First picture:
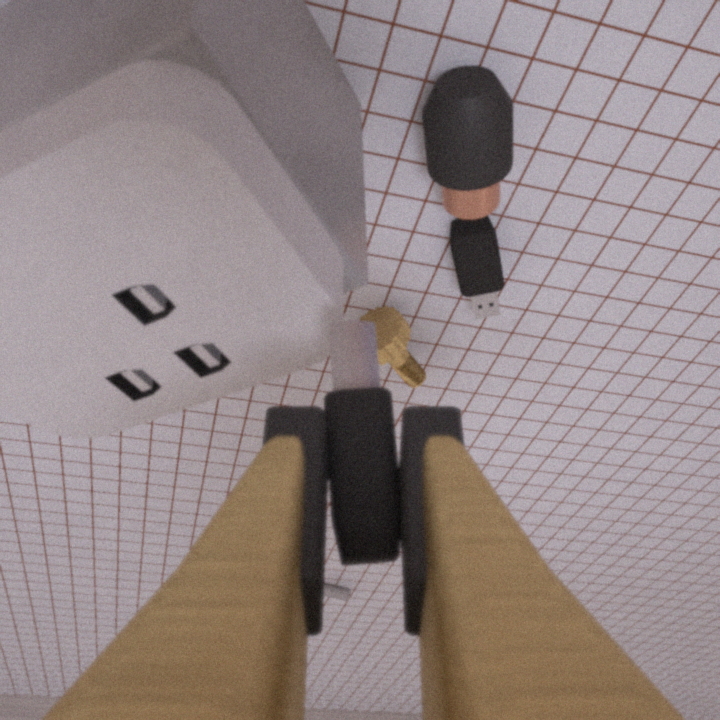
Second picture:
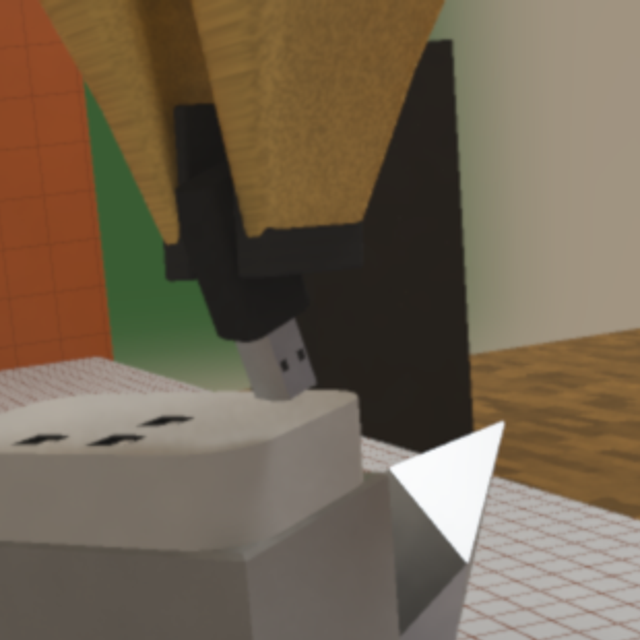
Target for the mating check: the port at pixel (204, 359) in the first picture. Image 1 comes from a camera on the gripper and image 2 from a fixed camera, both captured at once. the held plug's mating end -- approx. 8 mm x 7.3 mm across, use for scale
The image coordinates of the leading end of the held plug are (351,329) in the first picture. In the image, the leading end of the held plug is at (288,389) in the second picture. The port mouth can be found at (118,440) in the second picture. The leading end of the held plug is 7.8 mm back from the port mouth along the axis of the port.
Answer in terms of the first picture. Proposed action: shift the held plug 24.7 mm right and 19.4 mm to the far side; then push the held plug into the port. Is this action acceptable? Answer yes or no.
No. That move goes the wrong way. Swing the held plug's tail end 6° left and 19° to the near side, pivoting on its tip. Turn it 26° counterclockwise, as seen from its tail end. Shift the held plug 24.7 mm left and 19.4 mm to the far side. Then guide it straight in.
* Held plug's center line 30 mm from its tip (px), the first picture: (366,517)
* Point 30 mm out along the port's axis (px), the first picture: (183,505)
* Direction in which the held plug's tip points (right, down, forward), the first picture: [-0.08, -0.93, 0.35]
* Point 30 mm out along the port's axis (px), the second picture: (99,261)
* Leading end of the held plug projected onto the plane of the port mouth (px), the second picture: (292,438)
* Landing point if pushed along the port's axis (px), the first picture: (351,295)
